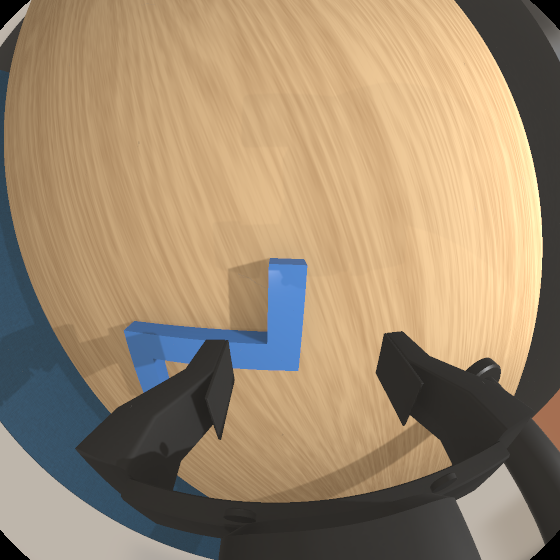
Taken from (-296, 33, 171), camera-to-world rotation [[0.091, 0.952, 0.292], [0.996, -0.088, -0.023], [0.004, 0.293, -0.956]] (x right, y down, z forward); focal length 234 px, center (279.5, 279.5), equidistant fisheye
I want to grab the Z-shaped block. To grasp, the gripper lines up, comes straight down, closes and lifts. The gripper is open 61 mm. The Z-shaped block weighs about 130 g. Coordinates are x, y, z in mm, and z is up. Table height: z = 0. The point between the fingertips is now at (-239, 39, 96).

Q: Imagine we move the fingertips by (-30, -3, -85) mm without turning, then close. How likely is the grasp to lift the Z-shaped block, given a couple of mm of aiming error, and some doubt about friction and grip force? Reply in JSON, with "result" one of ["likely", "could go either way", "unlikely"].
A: {"result": "could go either way"}

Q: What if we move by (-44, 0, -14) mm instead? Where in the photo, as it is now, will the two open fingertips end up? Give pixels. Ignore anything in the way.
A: (220, 246) and (372, 243)

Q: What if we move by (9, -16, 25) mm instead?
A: (183, 420) and (357, 419)

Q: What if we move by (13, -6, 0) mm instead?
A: (225, 385) and (364, 380)

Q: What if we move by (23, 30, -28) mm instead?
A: (303, 360) and (403, 351)
